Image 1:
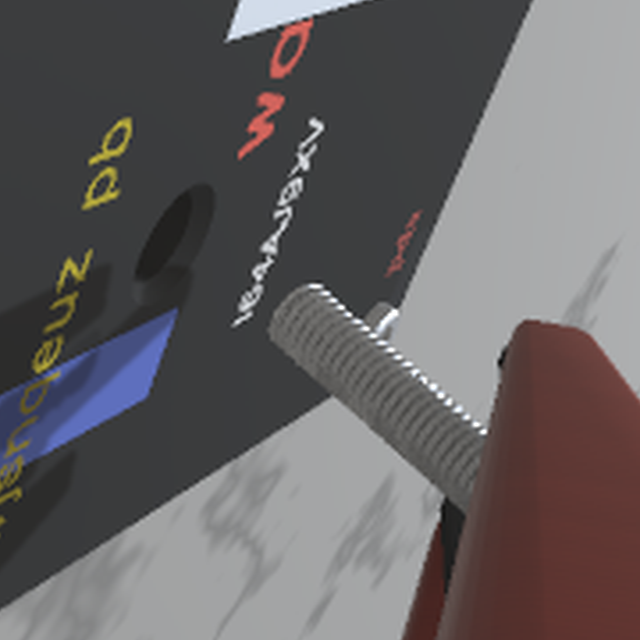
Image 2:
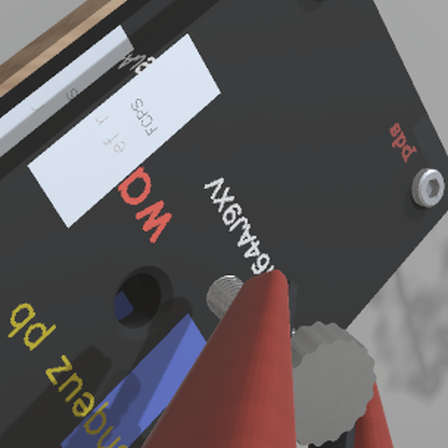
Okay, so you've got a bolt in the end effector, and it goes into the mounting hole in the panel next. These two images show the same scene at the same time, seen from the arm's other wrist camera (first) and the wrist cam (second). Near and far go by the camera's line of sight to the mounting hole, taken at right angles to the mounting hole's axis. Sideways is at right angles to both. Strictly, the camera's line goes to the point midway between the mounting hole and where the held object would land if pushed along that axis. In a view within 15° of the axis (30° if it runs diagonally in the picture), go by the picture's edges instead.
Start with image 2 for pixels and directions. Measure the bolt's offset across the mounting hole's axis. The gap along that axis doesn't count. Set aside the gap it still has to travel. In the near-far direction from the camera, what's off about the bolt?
It's too far from the camera.
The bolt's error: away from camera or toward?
Away from the camera.
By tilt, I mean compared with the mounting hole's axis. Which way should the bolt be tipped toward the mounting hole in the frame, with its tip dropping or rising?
dropping
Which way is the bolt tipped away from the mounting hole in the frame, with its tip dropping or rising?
rising
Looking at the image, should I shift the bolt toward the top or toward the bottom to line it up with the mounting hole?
Shift it toward the bottom of the image.
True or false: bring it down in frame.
True
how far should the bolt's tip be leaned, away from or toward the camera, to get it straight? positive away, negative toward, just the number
-6°
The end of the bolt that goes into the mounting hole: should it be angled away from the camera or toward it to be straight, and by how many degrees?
Toward the camera, 6°
